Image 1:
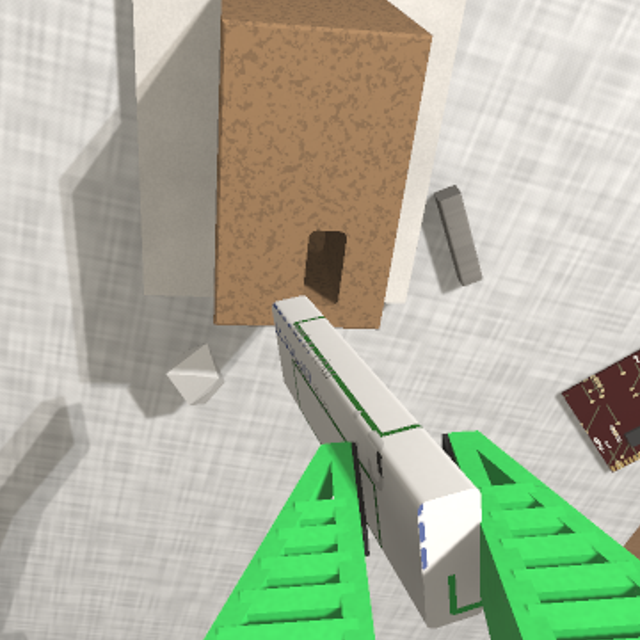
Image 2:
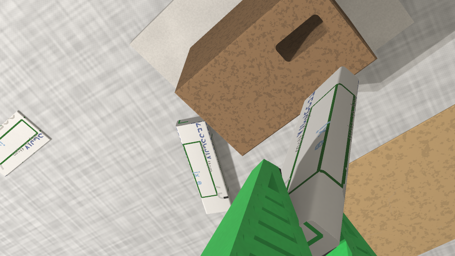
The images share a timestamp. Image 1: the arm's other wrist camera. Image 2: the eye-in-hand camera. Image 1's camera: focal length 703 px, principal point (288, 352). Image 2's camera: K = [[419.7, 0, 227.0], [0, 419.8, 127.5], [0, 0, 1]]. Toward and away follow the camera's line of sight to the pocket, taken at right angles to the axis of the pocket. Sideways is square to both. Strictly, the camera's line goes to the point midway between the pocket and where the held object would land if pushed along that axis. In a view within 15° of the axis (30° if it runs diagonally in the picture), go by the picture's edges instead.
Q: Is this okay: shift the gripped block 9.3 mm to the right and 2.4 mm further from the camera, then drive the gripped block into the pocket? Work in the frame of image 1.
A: No. Swing the gripped block's tail end 12° to the left and 9° further from the camera, pivoting on its leading end. Roll it 11° clockwise, as seen from its tail end. Then make that move, and slide it straight in.

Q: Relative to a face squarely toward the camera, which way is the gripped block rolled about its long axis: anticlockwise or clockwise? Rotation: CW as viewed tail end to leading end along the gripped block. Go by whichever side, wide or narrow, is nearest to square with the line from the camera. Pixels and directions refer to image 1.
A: clockwise
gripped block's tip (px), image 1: (295, 341)
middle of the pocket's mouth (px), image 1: (323, 269)
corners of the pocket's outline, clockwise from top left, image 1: (309, 230), (347, 231), (337, 306), (301, 305)
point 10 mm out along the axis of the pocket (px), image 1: (329, 289)
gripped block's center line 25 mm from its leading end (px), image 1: (333, 393)
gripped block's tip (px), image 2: (330, 91)
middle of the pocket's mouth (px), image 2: (301, 38)
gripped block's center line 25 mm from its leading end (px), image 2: (321, 131)
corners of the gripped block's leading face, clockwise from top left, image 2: (302, 102), (342, 64), (360, 80), (319, 116)
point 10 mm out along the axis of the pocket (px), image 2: (304, 47)
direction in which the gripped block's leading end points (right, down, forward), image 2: [0.30, -0.51, 0.81]
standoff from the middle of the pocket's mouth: 31.7 mm
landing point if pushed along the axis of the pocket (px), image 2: (317, 56)
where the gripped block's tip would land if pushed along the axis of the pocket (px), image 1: (284, 268)
